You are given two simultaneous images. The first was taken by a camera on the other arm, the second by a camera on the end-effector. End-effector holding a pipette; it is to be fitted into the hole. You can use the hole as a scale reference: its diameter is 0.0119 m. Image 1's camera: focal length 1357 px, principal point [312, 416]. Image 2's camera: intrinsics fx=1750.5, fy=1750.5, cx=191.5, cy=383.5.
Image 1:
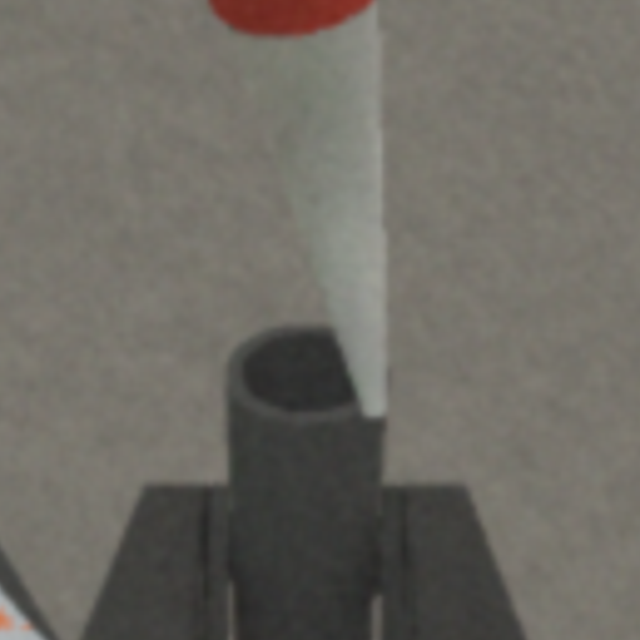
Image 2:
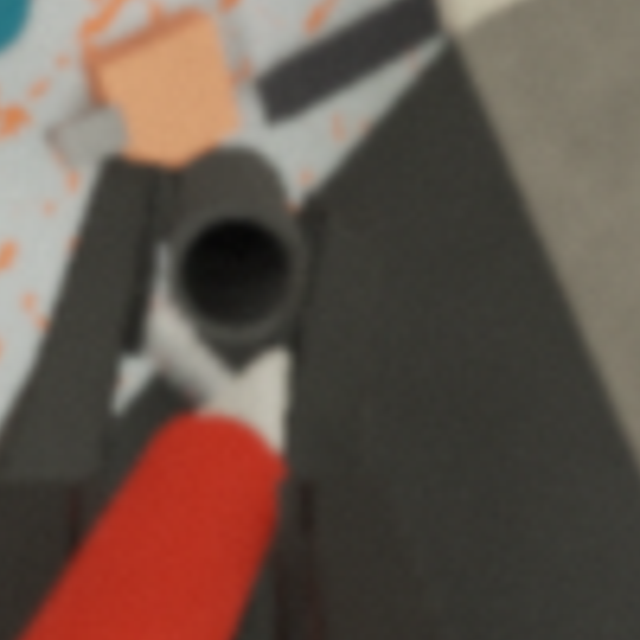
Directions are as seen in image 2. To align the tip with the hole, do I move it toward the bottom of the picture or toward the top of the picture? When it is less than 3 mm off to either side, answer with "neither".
Up
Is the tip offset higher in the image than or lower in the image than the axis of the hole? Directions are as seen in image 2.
Lower
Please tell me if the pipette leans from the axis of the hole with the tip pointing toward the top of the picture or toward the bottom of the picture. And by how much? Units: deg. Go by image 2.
0°
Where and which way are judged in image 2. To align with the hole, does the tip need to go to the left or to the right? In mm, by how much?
4.3 mm left
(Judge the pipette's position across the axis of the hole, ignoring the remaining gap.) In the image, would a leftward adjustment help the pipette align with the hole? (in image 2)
Yes
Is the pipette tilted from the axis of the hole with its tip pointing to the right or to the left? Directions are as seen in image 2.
Right
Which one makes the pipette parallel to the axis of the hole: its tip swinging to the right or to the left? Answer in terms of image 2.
Left
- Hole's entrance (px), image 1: [306, 371]
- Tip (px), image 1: [375, 409]
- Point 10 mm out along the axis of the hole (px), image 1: [308, 278]
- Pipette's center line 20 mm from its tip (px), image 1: [339, 211]
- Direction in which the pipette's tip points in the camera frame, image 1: [0.17, 0.74, 0.65]
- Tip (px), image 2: [277, 359]
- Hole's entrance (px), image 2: [235, 273]
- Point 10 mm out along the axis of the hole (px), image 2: [238, 296]
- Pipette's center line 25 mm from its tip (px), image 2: [238, 434]
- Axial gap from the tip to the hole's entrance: 1.9 mm
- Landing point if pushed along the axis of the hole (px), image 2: [276, 354]
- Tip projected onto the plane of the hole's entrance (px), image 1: [374, 427]
